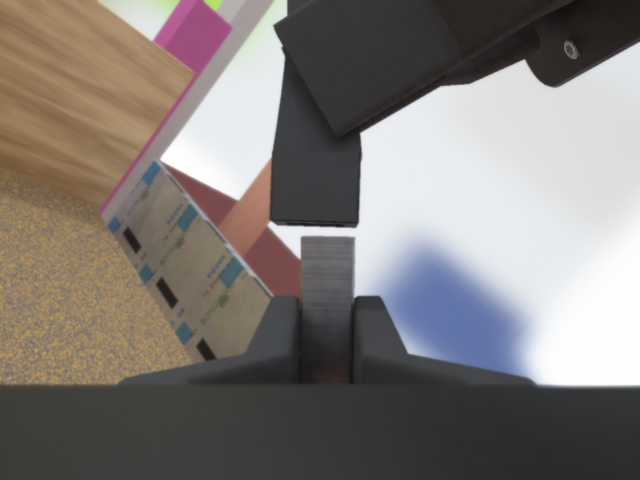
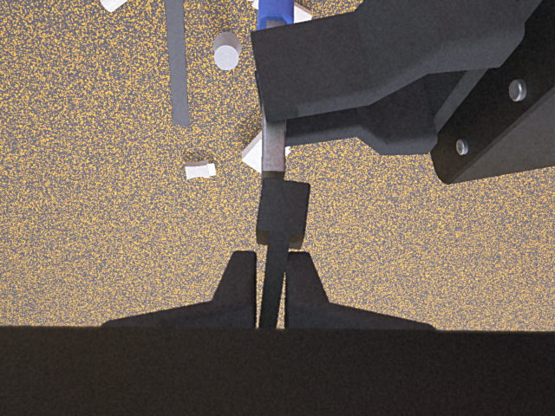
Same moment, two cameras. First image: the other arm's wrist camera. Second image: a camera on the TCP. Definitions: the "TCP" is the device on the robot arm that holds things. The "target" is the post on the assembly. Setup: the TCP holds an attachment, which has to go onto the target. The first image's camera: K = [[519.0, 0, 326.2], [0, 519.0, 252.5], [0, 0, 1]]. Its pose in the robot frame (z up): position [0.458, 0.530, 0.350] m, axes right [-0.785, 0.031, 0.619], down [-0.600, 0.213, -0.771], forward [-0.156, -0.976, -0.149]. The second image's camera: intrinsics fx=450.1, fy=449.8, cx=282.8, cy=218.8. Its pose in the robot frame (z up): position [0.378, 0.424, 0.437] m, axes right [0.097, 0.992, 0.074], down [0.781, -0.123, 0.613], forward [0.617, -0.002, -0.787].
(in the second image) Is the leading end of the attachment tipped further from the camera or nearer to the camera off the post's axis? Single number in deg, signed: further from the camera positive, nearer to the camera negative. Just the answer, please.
0.9
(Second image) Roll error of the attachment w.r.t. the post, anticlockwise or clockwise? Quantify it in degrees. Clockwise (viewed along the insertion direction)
anticlockwise, 3.1 degrees
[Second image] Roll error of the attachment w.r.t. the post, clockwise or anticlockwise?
anticlockwise
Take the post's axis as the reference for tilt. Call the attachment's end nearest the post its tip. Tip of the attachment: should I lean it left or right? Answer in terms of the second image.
Left.
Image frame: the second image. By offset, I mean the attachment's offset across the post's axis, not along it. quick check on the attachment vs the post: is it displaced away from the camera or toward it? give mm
away from the camera, 2.7 mm
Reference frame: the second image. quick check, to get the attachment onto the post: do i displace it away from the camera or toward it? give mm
toward the camera, 2.7 mm
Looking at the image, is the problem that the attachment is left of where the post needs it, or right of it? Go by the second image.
It's right of it.
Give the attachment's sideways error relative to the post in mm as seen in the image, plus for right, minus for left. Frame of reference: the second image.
+3.6 mm
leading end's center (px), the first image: (315, 224)
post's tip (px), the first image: (328, 236)
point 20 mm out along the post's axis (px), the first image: (330, 140)
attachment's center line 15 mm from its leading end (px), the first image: (317, 151)
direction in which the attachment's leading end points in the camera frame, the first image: [-0.03, 1.00, -0.03]
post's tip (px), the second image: (272, 178)
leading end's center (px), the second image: (285, 191)
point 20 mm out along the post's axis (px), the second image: (271, 253)
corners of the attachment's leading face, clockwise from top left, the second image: (263, 176), (311, 182), (305, 203), (263, 198)
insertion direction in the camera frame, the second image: [0.01, -0.97, 0.25]
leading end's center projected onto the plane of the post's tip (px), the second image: (286, 182)
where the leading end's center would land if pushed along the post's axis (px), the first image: (315, 237)
